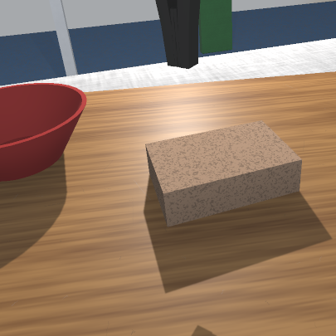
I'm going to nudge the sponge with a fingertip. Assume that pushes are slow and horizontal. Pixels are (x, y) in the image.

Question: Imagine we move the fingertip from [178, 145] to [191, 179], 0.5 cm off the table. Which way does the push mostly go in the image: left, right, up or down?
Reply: down

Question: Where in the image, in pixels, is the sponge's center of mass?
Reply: [220, 166]

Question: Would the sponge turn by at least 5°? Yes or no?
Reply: Yes
